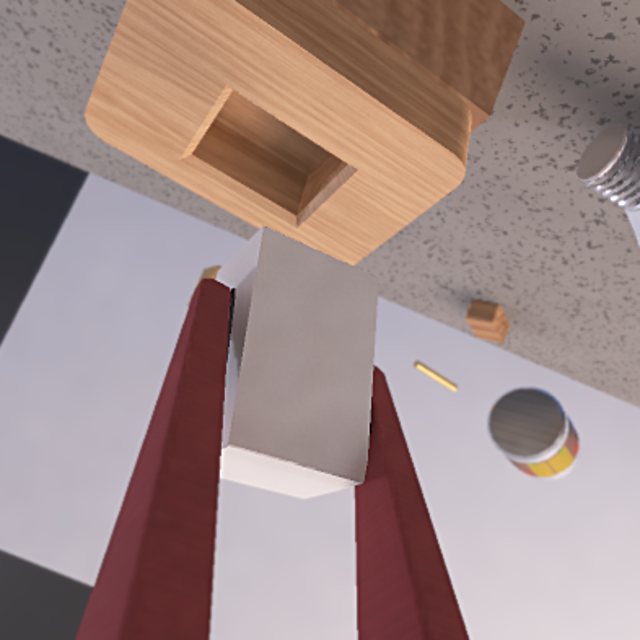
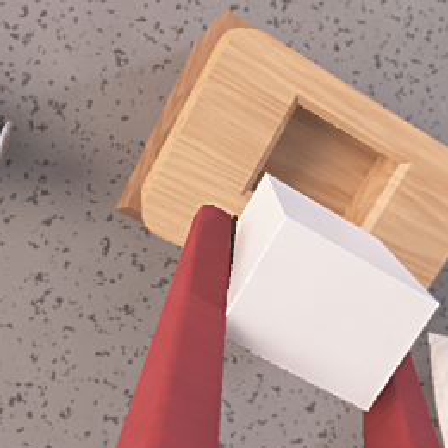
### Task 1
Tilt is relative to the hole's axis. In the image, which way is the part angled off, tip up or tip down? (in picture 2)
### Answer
Tip down
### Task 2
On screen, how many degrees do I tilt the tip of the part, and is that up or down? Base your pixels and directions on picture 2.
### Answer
4°, up
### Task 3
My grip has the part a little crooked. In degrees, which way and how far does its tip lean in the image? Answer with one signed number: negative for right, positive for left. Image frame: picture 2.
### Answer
-6°
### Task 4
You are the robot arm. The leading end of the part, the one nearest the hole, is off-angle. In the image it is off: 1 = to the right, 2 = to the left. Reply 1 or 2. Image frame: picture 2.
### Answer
1
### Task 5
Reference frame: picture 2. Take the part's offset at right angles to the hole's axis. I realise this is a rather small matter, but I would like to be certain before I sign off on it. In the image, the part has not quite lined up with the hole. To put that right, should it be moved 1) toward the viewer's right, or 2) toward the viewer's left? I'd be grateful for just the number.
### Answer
1
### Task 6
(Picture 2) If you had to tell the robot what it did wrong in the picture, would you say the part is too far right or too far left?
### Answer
I'd say it's too far left.
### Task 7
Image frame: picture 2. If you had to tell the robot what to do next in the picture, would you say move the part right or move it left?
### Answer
I'd say move it right.
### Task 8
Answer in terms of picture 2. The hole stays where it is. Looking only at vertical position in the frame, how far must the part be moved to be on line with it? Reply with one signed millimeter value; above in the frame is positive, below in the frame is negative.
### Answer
+6.0 mm
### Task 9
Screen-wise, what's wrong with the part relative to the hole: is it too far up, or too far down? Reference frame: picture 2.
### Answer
It's too far down on the screen.
